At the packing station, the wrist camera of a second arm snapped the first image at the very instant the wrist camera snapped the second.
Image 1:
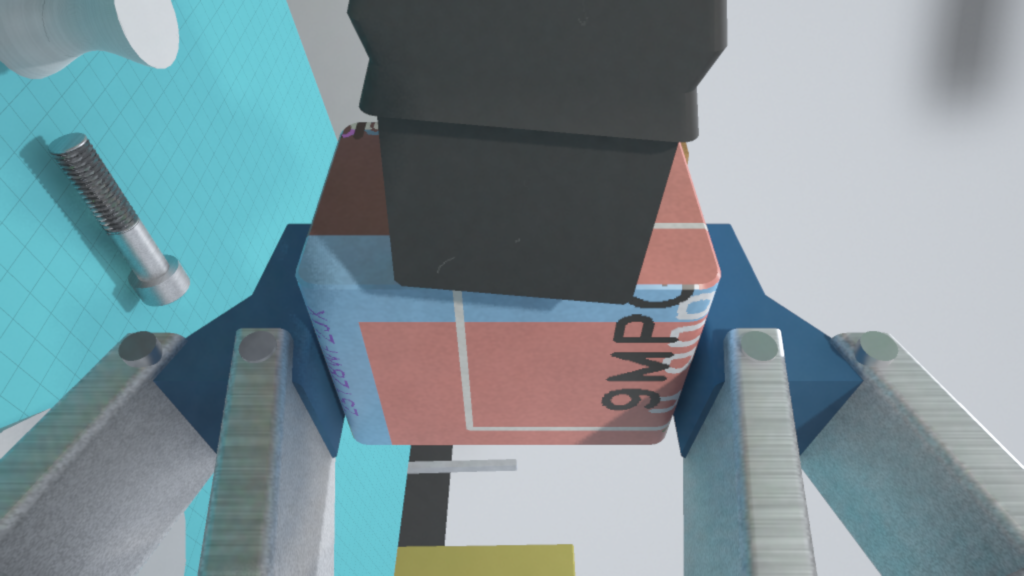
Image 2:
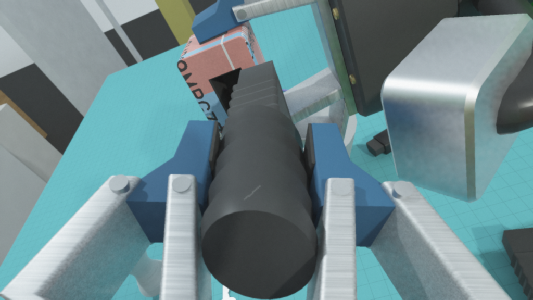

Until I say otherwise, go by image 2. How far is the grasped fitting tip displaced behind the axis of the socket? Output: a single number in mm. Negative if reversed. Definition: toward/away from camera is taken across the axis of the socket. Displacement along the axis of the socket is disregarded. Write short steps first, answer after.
Image 2: leading end at (264, 87), socket at (235, 95)
Image 1: leading end at (516, 246), socket at (502, 200)
Let g be the gap along the axis, d the offset away from image 2's camera, and s the offset to the right in image 2
s ≈ 13.8 mm
In image 2 it looks -5.6 mm out along the axis: 0.46 g + 0.88 d - 0.08 s = -5.6
In image 1 it looks -5.0 mm out along the axis: 0.77 g + 0.28 d - 0.57 s = -5.0
Solving: g = 6.9 mm, d = -8.7 mm
Answer: -8.7
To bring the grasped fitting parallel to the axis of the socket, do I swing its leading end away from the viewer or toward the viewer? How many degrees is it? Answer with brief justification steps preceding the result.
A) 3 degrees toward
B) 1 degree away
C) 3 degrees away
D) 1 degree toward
If it were straight, the grasped fitting would be seen about 26° from end-on
It's seen about 23° from end-on
Its rear end leans 26 - 23 = 3° toward the viewer, so its leading end points away from the viewer
Answer: A
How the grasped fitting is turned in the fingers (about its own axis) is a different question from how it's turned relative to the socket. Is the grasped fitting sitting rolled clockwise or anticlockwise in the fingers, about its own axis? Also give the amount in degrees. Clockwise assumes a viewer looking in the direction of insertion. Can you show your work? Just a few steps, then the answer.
Across its leading end, its midline runs from (249, 92) to (279, 83)
Square in the fingers, that would run from (249, 87) to (279, 88)
So it's rolled about 19° anticlockwise
Answer: Anticlockwise, 19 degrees
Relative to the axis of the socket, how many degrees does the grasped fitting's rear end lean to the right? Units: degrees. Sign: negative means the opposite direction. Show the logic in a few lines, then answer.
Leading end at (264, 87)
50 mm back along its center line: (262, 144)
If it were straight, that would be at (266, 151)
The difference has a component of 4.3 px to the left
At about 2.88 px/mm, that's 4.3 / 2.88 = 1.5 mm
Its rear end leans asin(1.5 / 50) = 2° that way, so its leading end points to the right
Answer: -2
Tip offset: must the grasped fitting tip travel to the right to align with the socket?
No
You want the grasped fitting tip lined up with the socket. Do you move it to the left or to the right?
Left
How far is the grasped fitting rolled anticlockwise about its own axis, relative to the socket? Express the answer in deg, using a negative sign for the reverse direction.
-3
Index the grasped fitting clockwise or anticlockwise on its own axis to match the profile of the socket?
Anticlockwise
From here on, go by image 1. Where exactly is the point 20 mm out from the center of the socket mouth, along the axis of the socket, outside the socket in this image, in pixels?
(499, 58)
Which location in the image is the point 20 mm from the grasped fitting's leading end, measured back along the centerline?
(532, 75)
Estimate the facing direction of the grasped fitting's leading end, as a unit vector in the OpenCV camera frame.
[-0.06, 0.68, 0.73]
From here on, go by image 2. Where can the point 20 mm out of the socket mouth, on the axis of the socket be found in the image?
(233, 116)
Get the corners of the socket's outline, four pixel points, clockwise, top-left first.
(210, 80), (239, 69), (258, 110), (231, 119)
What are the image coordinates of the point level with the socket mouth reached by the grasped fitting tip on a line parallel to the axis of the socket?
(264, 81)
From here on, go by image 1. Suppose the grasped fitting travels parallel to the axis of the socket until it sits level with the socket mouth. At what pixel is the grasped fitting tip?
(516, 289)
